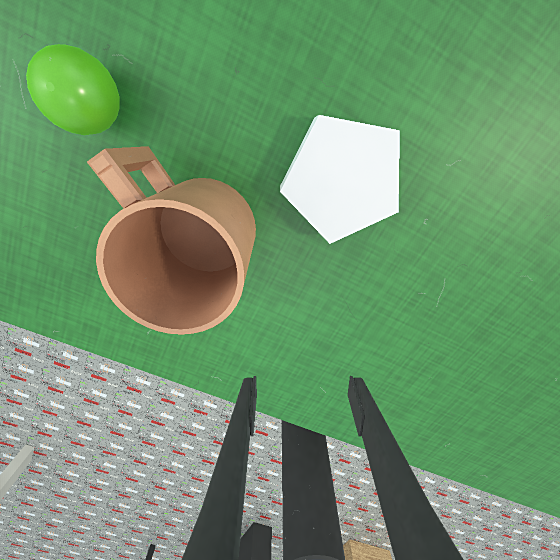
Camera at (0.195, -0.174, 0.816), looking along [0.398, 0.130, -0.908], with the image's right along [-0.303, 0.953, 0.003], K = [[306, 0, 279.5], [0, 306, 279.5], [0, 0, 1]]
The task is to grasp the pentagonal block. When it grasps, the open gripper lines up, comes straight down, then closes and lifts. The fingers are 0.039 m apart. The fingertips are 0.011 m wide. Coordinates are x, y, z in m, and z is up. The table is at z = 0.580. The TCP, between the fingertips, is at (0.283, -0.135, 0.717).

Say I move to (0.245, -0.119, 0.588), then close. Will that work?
No.

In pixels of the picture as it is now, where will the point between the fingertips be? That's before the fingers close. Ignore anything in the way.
(327, 230)

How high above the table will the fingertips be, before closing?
0.008 m

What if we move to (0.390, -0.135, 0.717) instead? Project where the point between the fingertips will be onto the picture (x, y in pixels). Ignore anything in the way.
(239, 523)

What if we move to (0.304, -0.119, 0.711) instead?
(320, 417)

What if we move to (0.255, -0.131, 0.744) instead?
(351, 388)

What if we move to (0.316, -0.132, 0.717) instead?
(285, 438)
